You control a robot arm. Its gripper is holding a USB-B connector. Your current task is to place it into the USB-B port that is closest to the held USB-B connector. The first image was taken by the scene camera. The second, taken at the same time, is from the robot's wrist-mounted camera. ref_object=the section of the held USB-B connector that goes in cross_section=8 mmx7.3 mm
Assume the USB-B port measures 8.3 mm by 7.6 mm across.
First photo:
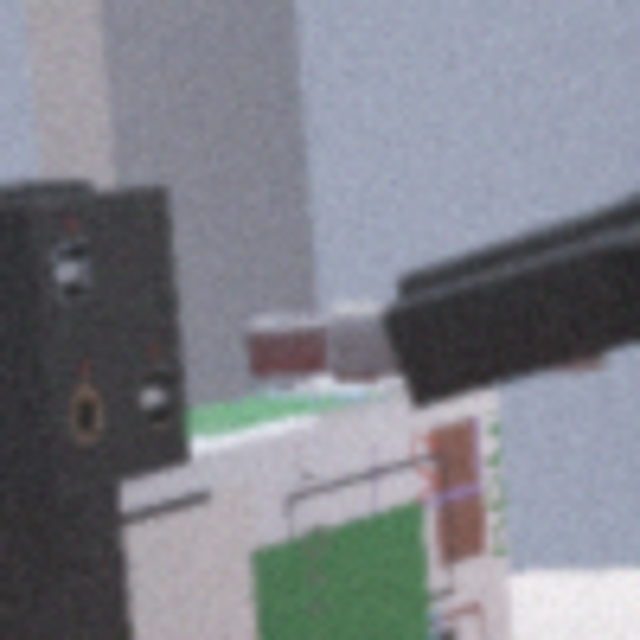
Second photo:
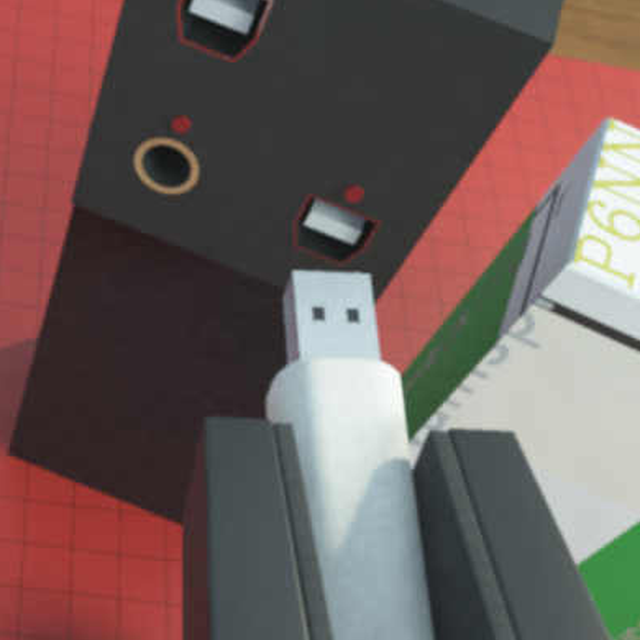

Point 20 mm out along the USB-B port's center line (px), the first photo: [275, 395]
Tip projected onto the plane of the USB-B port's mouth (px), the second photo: [354, 189]
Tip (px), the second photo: [321, 293]
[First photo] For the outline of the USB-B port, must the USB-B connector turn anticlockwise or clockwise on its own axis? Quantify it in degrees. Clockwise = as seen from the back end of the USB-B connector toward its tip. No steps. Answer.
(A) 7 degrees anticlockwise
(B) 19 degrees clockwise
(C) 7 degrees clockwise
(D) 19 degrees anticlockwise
C
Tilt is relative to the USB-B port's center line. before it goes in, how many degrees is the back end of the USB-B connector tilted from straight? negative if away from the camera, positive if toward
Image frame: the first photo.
-18°
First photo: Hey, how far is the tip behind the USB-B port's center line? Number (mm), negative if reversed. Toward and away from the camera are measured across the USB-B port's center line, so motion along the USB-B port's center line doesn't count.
-0.9
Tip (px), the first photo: [251, 348]
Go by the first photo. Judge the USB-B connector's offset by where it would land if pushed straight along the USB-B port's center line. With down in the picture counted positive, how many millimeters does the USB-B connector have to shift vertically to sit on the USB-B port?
7.0 mm
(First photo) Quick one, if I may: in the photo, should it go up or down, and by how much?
Down, 7.0 mm
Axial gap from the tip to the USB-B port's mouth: 16.8 mm
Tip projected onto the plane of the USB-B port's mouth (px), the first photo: [151, 350]
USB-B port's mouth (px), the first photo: [156, 397]
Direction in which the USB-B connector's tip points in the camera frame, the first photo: [-1.00, 0.04, 0.05]
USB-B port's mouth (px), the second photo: [331, 232]
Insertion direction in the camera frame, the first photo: [-0.93, -0.03, 0.36]
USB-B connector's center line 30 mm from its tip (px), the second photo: [346, 544]
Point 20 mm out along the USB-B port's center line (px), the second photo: [291, 355]
